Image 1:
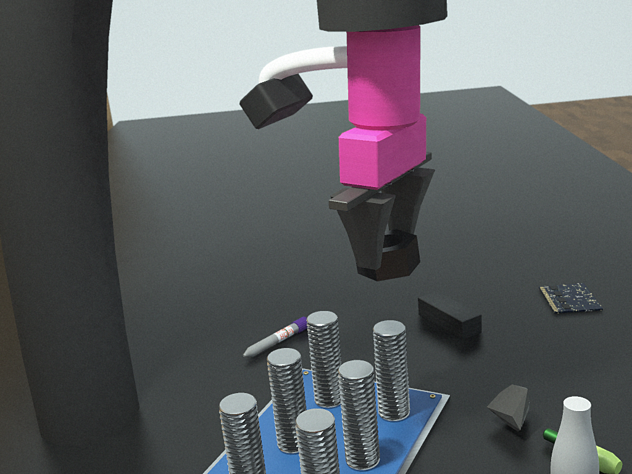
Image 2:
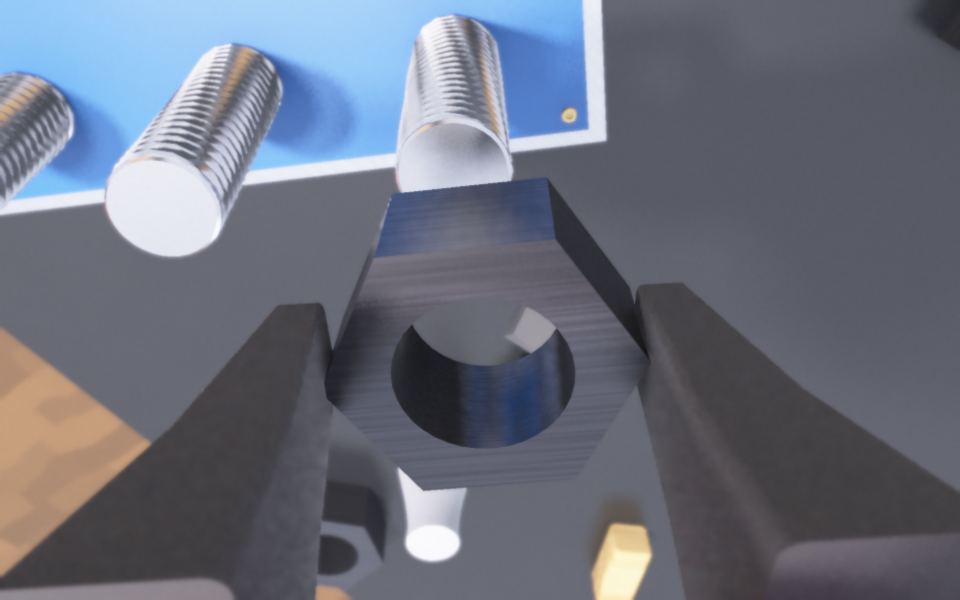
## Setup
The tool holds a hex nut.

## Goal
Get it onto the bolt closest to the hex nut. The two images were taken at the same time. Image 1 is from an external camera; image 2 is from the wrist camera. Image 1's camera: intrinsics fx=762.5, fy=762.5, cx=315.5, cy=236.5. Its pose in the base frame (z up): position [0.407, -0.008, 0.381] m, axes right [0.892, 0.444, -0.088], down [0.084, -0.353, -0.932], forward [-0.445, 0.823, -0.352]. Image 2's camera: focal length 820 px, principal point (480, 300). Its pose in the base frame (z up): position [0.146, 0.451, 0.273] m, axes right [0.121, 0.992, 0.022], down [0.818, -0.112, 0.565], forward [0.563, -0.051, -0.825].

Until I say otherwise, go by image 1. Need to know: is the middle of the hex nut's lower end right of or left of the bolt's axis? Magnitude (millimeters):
2.6 mm right
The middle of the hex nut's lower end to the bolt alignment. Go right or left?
Left
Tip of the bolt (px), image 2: (453, 174)
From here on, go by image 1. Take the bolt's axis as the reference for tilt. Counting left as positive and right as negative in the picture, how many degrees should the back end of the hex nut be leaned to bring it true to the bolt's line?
-4.7°
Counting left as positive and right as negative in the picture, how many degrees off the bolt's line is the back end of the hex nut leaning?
4.7°
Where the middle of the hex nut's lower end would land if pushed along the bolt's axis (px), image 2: (479, 175)
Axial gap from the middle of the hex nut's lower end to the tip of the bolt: 43.9 mm
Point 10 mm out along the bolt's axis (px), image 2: (453, 198)
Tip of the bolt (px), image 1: (389, 327)
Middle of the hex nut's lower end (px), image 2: (484, 300)
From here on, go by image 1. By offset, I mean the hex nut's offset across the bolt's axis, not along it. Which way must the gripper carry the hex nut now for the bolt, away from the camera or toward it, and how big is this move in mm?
Toward the camera, 4.3 mm.
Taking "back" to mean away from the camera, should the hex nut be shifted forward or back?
forward
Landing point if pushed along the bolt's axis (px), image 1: (392, 324)
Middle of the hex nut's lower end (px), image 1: (389, 268)
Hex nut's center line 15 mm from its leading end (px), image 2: (483, 354)
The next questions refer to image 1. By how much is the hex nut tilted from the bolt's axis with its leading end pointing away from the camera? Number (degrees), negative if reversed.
0.0
